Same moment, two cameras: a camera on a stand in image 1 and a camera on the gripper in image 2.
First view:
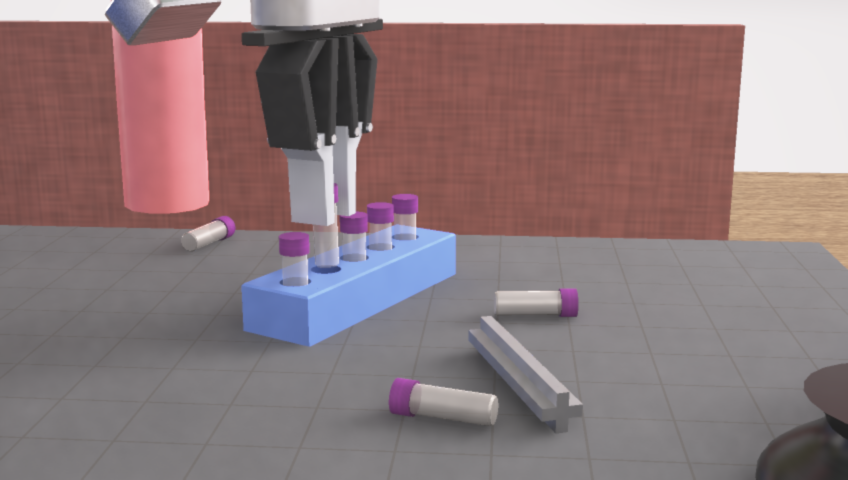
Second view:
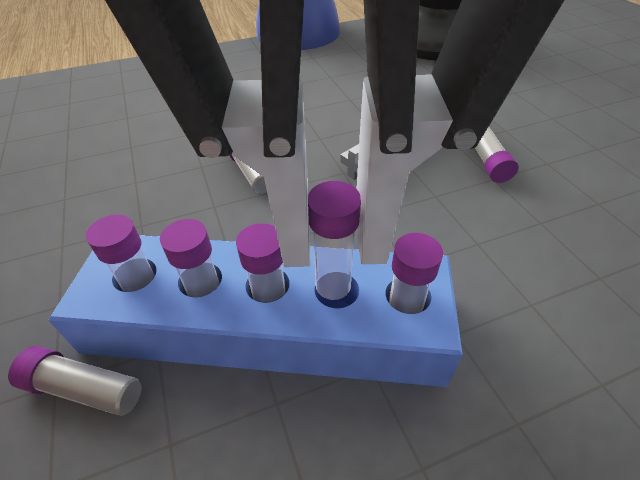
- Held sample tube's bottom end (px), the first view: (327, 265)
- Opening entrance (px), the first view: (326, 269)
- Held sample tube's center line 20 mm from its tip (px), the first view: (325, 229)
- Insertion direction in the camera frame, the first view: [0.00, 0.96, 0.26]
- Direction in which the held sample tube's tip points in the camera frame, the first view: [0.03, 0.97, 0.25]
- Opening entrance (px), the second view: (336, 289)
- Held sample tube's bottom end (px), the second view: (333, 286)
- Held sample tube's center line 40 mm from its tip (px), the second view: (334, 208)
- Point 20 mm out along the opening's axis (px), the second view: (337, 254)
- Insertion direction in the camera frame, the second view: [0.02, 0.68, 0.73]
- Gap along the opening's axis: 2.0 mm
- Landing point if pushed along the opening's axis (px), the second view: (333, 289)
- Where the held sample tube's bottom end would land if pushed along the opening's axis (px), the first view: (327, 268)
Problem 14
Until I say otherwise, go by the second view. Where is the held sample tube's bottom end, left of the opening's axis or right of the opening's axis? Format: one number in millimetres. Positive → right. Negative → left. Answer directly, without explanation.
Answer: -1.4
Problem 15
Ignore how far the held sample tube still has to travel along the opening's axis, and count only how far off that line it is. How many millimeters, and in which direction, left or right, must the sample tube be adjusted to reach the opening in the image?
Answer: 1.4 mm, right
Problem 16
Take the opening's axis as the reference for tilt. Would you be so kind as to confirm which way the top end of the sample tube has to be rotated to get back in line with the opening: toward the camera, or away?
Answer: Away
